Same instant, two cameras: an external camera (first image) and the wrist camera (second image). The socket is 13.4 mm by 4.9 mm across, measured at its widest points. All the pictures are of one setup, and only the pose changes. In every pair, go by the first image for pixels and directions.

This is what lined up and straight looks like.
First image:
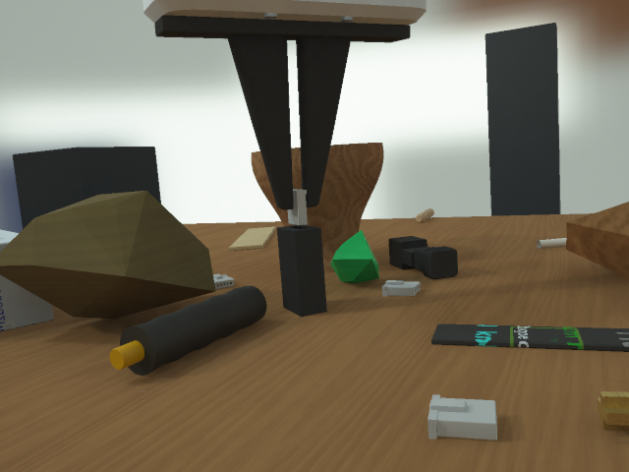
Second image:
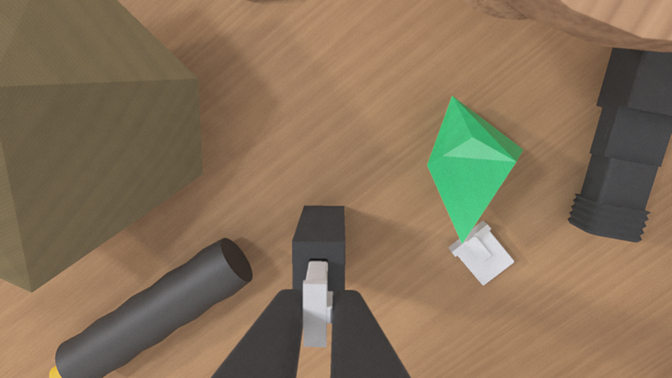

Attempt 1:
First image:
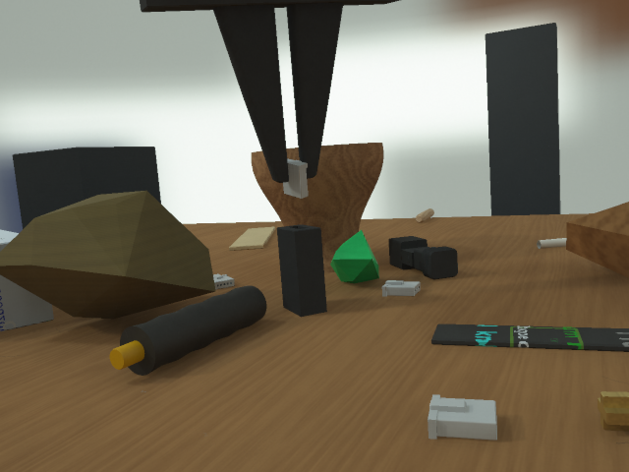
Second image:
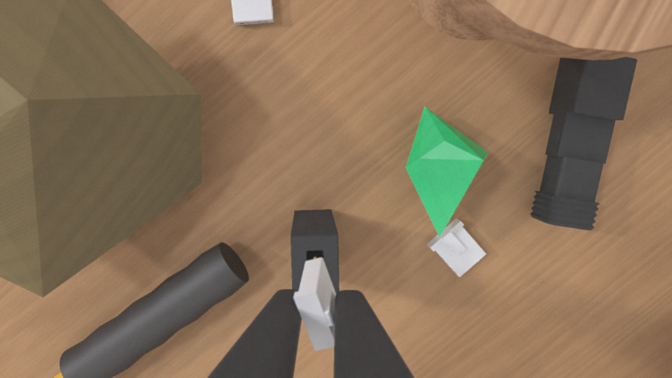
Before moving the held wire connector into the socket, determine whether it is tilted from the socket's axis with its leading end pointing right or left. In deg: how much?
1° right
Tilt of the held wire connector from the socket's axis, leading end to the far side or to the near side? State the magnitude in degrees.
16° to the far side
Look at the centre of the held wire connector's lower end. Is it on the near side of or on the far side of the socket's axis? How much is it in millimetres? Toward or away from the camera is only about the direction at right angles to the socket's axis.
3.4 mm to the far side
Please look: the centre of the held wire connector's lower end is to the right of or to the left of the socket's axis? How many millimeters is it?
0.2 mm right
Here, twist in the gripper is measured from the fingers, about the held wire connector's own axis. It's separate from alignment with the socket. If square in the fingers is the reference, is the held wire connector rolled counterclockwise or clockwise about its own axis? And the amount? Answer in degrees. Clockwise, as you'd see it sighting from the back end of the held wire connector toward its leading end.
18° counterclockwise
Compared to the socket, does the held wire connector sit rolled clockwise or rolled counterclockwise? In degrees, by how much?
16° counterclockwise
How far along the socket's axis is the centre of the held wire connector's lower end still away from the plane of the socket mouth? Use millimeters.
15.0 mm

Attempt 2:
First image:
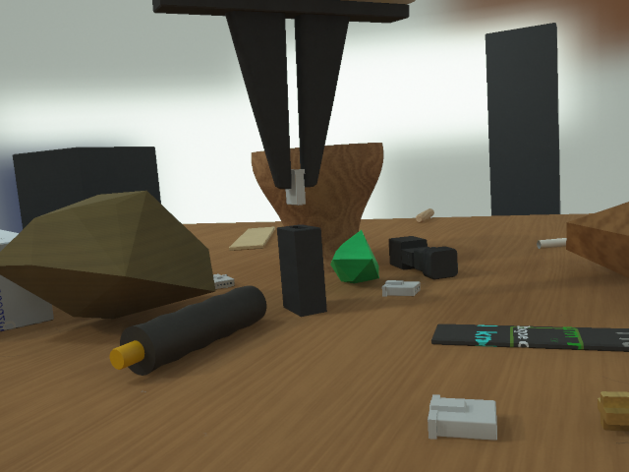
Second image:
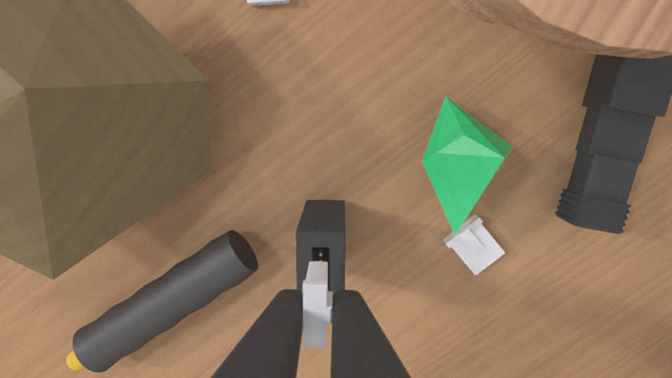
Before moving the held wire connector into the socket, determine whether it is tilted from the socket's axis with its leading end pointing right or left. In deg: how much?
0°
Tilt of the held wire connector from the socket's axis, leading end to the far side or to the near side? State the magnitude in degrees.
0°
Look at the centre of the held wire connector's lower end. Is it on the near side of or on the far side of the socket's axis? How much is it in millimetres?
0.1 mm to the far side
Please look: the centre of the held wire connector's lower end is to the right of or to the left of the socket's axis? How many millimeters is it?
0.1 mm left
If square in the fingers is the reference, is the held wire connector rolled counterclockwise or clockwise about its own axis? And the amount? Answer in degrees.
0°
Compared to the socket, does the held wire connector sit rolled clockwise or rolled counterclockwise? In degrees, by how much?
0°
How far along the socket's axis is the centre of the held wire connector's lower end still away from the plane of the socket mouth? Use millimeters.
10.9 mm

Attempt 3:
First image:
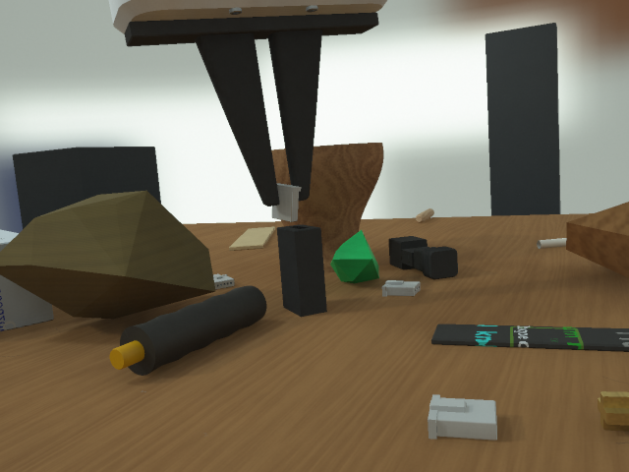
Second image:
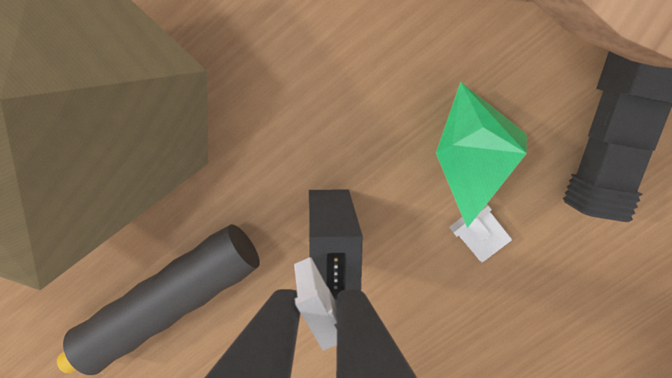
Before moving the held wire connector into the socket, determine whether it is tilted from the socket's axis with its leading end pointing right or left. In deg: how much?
7° left
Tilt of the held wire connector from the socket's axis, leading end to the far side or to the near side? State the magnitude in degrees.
5° to the far side
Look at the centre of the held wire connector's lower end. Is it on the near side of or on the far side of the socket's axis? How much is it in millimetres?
0.8 mm to the near side
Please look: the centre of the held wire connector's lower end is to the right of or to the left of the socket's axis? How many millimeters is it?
6.2 mm left
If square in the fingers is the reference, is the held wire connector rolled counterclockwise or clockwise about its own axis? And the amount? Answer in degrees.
23° counterclockwise
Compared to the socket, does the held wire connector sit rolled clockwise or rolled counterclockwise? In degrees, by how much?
24° counterclockwise
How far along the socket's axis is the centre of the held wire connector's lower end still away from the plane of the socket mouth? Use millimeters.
4.2 mm
